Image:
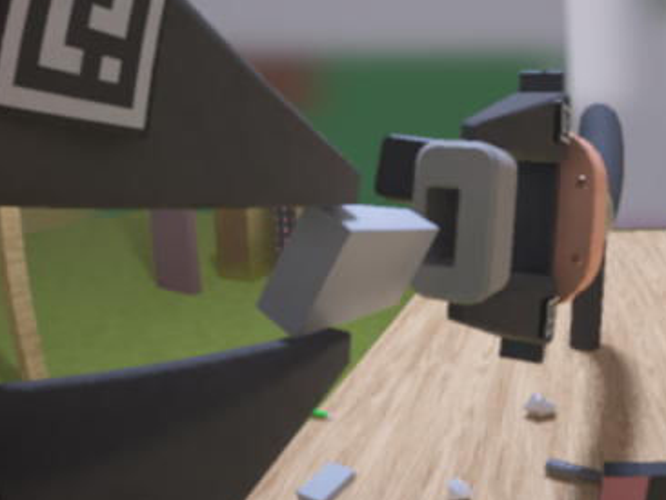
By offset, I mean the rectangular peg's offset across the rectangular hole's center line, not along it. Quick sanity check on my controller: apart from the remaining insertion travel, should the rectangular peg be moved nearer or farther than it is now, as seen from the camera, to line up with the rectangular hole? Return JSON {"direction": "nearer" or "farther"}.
{"direction": "nearer"}

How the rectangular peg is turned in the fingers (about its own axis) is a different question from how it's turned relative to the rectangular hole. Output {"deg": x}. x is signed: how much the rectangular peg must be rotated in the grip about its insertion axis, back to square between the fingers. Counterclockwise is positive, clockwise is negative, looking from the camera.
{"deg": 25}

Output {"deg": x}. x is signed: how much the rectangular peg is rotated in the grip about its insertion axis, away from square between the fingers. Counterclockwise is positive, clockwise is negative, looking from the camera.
{"deg": -25}

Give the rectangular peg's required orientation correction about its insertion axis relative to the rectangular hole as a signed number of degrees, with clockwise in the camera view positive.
-24°

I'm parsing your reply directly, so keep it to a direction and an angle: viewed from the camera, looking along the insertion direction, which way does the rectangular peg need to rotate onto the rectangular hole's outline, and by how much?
counterclockwise 24°

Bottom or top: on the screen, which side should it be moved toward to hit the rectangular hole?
top

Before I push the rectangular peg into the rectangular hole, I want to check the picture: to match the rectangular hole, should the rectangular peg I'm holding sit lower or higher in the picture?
higher

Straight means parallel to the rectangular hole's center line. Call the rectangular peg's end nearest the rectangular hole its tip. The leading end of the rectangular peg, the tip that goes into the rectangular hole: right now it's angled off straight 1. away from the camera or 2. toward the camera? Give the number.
1
